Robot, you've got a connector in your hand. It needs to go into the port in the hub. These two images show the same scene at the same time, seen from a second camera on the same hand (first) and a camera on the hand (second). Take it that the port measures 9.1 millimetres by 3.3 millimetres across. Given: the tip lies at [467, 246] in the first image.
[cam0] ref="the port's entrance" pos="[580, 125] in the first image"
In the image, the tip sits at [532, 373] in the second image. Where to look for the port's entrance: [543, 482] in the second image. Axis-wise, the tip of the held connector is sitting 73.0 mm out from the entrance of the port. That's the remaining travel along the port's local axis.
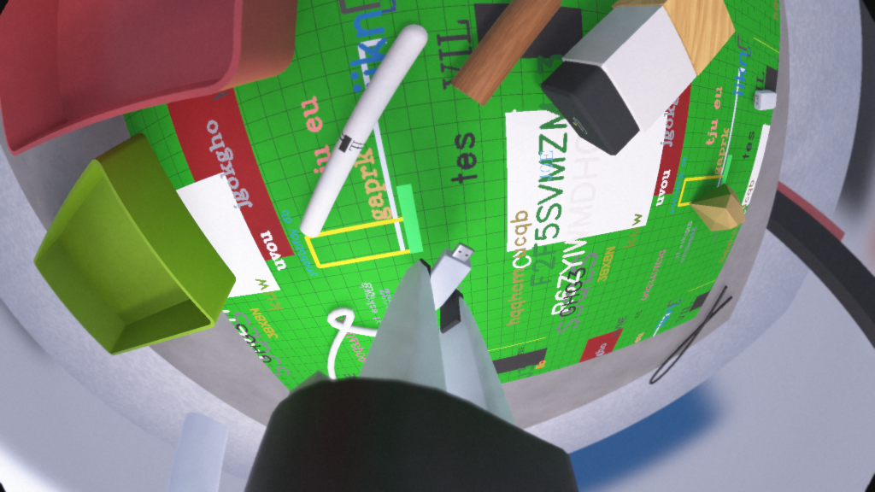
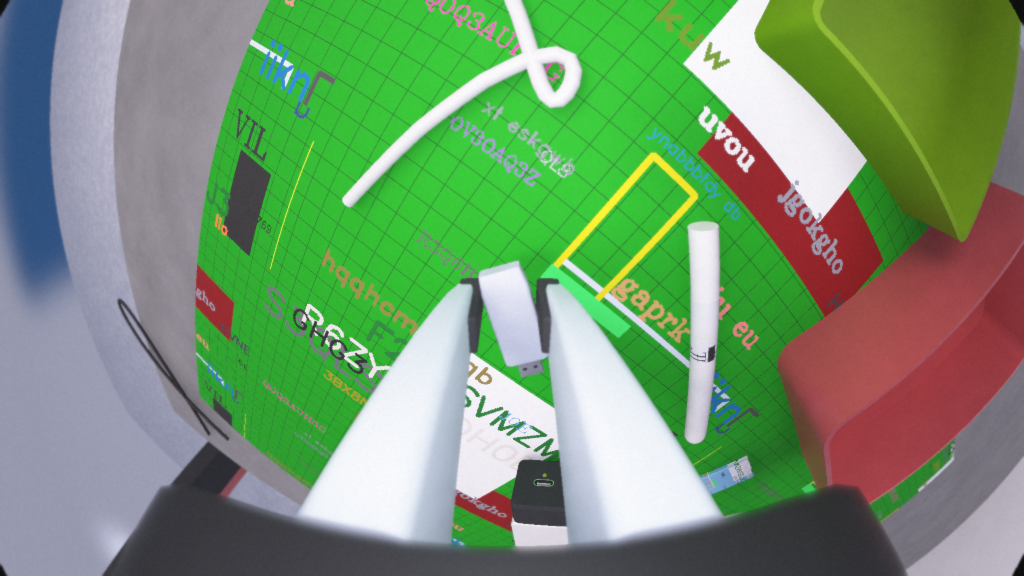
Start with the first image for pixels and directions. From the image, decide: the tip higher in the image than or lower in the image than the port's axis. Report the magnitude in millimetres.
3.1 mm lower
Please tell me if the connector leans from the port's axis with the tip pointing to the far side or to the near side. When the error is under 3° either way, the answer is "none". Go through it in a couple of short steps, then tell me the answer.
If it were straight, the connector would be seen about 108° from end-on
It's seen about 114° from end-on
Its rear end leans 114 - 108 = 6° to the far side, so its tip points to the near side
=> near side
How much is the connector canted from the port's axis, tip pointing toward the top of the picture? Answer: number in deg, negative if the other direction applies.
+9
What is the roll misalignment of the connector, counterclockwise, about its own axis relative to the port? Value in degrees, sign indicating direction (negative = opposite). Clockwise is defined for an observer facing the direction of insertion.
+10
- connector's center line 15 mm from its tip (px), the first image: [449, 270]
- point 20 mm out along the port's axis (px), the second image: [542, 458]
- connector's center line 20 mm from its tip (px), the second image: [516, 324]
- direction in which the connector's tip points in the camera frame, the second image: [0.28, 0.89, 0.37]
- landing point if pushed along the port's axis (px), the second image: [540, 489]
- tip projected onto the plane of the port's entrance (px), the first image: [586, 130]
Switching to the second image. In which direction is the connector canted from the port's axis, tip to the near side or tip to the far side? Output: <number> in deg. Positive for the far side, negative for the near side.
-2
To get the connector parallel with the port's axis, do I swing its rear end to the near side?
yes
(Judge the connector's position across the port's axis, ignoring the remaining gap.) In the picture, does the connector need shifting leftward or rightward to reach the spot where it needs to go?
It needs shifting rightward.
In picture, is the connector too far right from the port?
No
